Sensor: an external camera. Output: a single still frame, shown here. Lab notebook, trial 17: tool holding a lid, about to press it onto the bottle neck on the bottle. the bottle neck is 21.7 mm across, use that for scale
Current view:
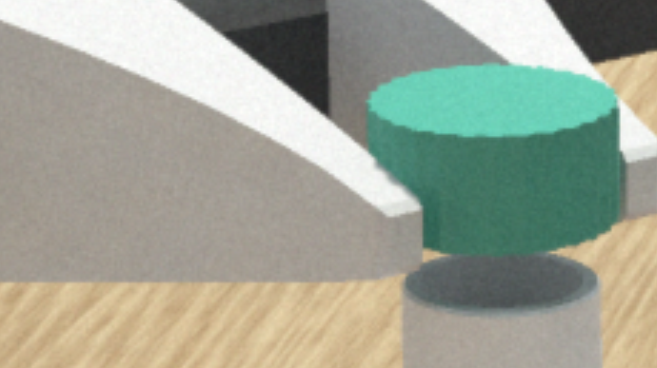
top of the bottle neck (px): (501, 280)
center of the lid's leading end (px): (494, 216)
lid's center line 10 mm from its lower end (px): (493, 126)
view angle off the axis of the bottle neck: 71 degrees
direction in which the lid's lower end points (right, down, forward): [0.02, 0.98, 0.18]
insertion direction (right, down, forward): [0.02, 0.98, 0.18]
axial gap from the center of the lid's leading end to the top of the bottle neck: 7.7 mm
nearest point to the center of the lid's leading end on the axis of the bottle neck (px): (500, 212)
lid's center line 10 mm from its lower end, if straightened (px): (493, 126)
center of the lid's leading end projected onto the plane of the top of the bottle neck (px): (495, 284)
